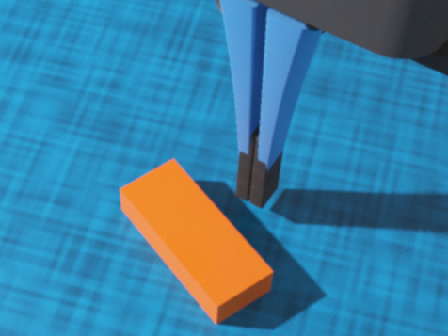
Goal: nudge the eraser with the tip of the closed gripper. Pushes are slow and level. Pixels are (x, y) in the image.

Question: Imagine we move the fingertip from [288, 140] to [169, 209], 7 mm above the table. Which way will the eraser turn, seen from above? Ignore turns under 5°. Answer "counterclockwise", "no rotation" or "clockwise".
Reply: counterclockwise
